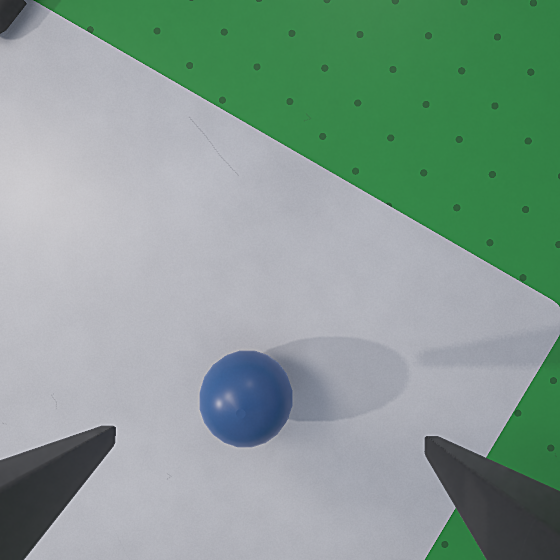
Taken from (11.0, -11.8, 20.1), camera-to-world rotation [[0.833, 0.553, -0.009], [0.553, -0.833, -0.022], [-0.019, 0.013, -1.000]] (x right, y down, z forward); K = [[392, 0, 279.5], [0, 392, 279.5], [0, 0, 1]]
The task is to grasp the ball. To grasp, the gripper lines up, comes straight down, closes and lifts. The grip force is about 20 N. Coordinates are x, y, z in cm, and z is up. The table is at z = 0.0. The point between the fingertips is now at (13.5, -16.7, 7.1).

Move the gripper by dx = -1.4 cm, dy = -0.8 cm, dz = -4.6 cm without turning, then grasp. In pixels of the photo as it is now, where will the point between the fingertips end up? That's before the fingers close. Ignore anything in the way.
(238, 395)

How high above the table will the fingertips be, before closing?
2.5 cm

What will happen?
It's held firmly, and lifts cleanly.
